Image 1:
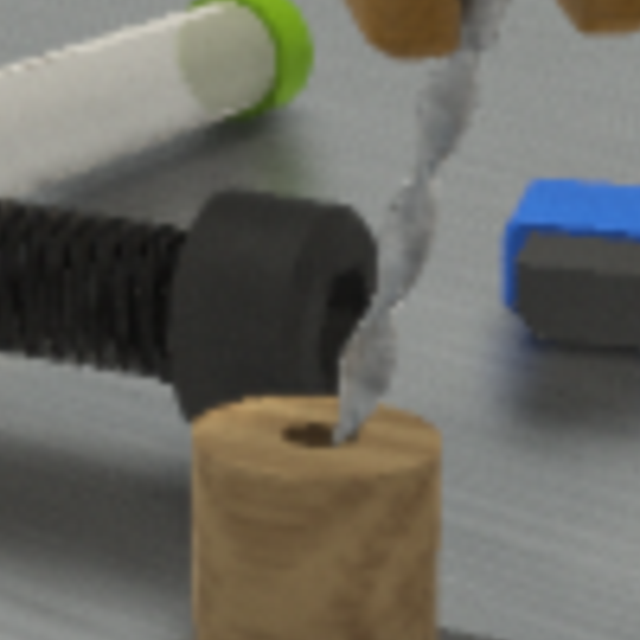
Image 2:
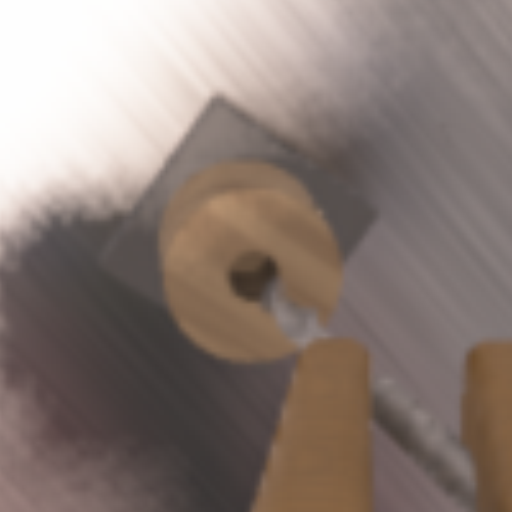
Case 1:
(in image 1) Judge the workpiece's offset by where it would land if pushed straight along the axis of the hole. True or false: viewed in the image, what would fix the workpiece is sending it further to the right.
False
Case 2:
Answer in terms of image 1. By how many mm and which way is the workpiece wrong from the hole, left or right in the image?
2 mm right
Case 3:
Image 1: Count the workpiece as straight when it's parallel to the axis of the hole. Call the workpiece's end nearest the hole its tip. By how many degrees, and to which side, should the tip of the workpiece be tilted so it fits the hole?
15° to the right
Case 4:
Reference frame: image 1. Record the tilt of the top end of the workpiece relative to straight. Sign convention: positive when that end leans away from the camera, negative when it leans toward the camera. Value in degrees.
-3°
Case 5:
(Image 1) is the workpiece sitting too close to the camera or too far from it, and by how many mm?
too close to the camera, 1 mm
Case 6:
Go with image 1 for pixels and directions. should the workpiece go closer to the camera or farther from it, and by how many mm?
farther from the camera, 1 mm
